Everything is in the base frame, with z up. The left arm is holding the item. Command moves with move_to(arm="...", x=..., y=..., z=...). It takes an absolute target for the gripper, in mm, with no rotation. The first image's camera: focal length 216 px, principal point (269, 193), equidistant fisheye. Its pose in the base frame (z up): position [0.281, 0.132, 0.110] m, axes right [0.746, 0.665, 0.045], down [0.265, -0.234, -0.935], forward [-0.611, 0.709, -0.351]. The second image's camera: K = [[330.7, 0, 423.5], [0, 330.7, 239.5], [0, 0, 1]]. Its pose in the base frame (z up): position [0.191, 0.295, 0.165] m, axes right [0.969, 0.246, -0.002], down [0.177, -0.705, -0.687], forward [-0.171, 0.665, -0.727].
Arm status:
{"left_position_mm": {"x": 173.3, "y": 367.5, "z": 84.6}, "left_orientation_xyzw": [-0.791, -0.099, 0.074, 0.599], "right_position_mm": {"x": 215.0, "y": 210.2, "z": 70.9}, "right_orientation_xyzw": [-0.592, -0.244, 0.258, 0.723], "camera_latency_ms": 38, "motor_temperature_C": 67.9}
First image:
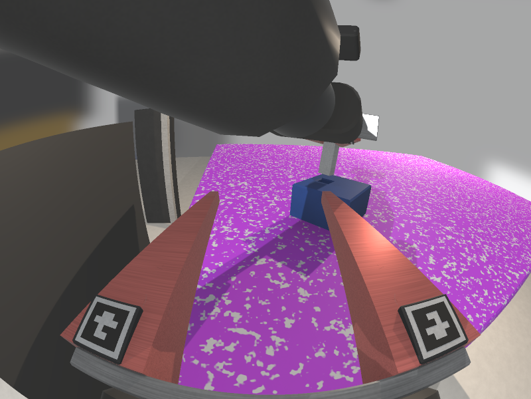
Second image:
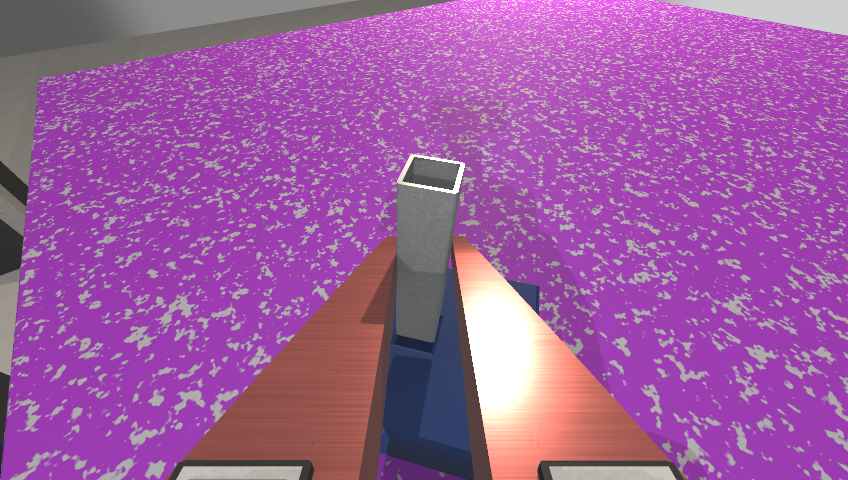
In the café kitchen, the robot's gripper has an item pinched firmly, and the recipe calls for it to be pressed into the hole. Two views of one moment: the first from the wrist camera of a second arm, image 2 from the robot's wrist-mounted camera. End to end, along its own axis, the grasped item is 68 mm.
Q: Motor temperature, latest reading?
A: 67.9 C
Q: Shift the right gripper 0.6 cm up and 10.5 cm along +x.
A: move_to(arm="right", x=320.0, y=210.2, z=76.9)
